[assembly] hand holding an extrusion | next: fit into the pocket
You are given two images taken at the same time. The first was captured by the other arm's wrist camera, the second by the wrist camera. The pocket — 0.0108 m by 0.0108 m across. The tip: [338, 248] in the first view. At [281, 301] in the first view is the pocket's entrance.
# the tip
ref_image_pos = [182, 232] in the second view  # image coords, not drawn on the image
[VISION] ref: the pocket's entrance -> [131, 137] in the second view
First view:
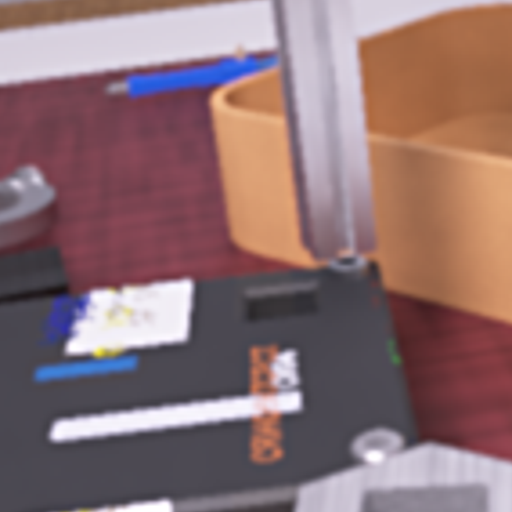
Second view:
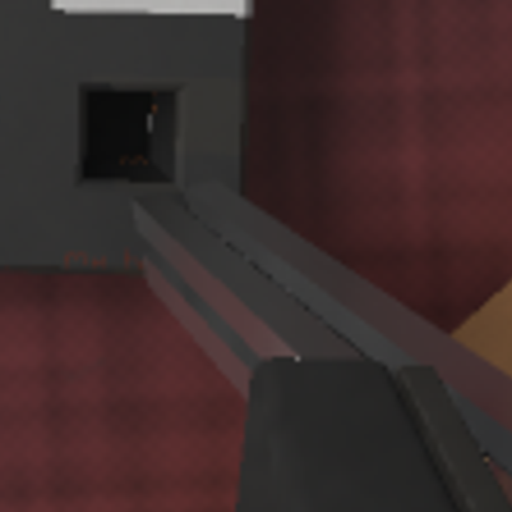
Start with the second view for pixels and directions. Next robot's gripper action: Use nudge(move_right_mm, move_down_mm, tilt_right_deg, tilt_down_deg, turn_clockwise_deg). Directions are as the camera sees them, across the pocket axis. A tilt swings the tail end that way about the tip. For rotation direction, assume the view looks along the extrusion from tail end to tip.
nudge(-4.9, -10.1, -3, 0, 13)
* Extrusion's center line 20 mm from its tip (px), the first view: [324, 125]
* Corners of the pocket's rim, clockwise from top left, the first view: [247, 291], [314, 283], [317, 311], [247, 319]
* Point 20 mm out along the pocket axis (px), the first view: [265, 180]
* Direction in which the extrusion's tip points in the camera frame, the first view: [0.09, 0.92, 0.38]
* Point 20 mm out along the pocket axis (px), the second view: [159, 163]
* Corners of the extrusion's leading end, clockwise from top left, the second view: [130, 198], [216, 180], [233, 266], [147, 284]
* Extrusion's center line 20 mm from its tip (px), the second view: [227, 272]
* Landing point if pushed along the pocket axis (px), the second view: [173, 222]
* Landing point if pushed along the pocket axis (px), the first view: [342, 281]
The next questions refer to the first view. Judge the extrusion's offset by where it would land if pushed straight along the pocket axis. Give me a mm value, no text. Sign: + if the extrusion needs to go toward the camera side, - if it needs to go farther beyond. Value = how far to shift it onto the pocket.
5.1
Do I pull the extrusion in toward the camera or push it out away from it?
Pull it in toward the camera, 5.1 mm.
